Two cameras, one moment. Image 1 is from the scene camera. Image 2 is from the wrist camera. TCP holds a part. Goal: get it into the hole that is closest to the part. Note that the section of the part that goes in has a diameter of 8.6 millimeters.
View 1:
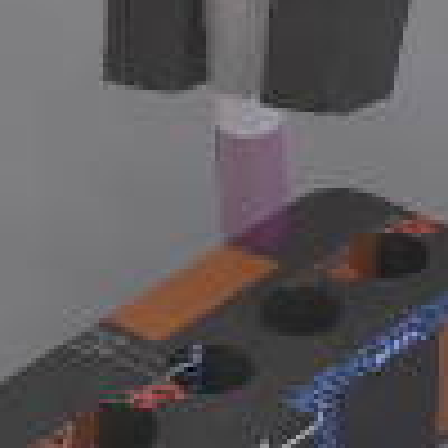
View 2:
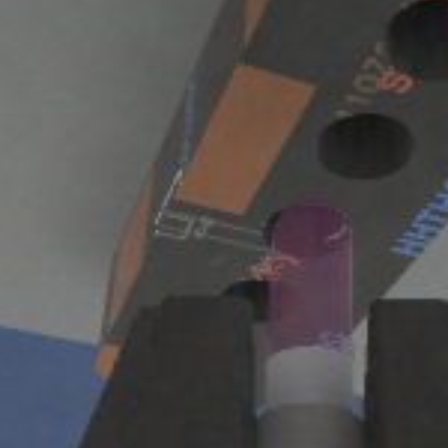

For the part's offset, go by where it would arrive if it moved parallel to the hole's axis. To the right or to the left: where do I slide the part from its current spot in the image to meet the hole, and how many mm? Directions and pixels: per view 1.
To the right, 6.0 mm

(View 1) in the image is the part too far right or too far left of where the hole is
too far left

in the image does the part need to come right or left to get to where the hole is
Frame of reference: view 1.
right

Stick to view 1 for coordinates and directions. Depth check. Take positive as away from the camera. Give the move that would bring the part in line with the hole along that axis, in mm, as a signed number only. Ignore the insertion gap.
-1.5

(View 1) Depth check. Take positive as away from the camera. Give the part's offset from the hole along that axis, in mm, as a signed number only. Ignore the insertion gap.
+1.5

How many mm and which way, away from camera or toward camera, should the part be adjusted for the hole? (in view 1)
1.5 mm toward the camera.
